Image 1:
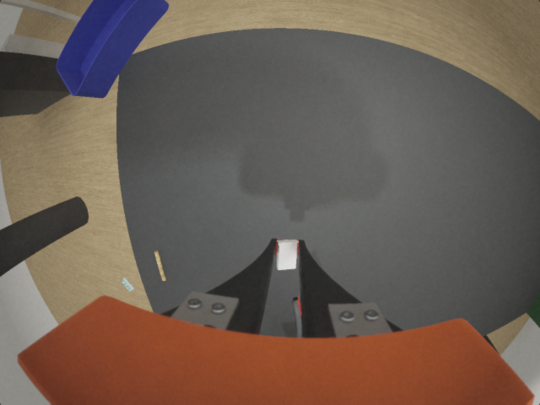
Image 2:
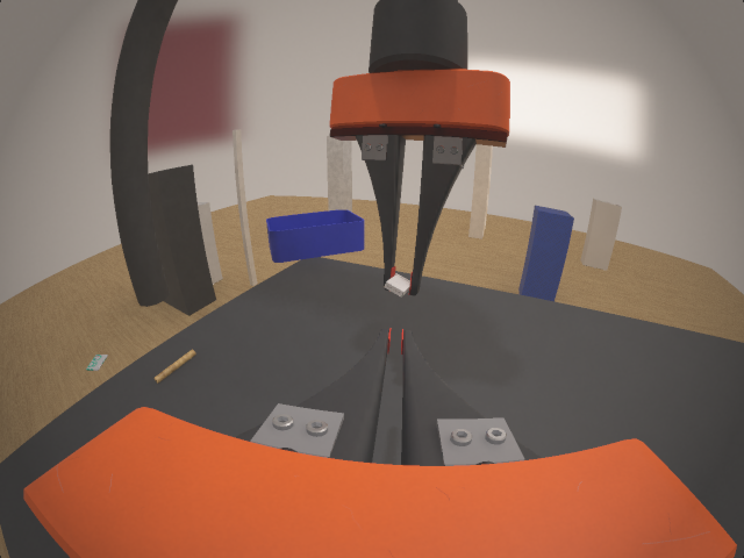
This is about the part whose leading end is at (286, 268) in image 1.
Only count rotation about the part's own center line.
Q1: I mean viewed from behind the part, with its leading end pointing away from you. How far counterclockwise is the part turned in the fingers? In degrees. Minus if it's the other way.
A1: 19

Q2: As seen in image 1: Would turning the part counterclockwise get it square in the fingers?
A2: no

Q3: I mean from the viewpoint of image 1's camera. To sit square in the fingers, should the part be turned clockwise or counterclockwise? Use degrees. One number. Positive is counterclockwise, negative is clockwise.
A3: -19

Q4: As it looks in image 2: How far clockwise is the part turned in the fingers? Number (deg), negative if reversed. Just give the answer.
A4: 19
